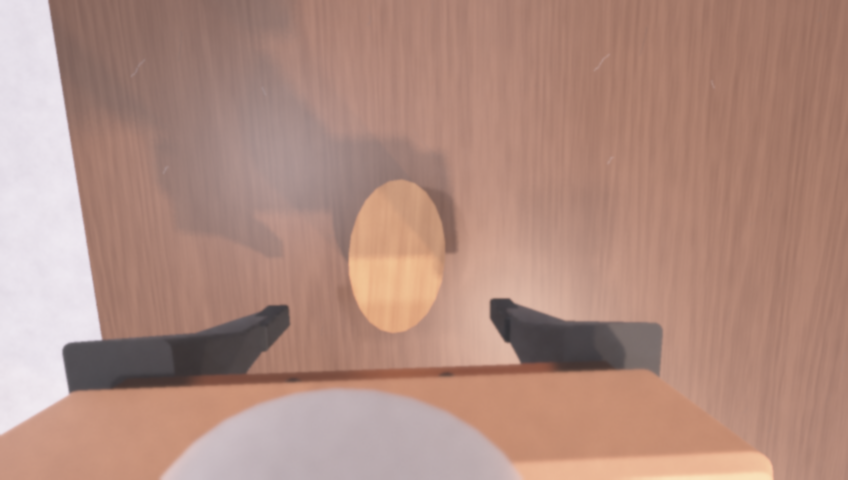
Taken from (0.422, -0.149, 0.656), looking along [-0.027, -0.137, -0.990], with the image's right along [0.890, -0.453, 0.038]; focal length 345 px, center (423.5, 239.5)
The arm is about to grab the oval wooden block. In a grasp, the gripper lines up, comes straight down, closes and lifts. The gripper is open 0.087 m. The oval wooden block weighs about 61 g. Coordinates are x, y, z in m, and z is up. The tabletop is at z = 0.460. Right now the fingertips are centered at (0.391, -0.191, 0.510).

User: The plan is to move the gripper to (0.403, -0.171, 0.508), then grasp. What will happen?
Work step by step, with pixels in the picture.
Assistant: Open fingertips: (295, 262) and (494, 257)
Their height above the table: 0.048 m
Way in: clear.
Between the pads: nothing. They close 0.004 m short of it.
Answer: The fingers miss it, and close on air.

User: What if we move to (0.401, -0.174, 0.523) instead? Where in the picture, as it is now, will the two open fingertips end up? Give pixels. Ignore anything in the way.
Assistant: (280, 279) and (502, 272)

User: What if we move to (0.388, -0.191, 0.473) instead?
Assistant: (309, 293) and (469, 288)
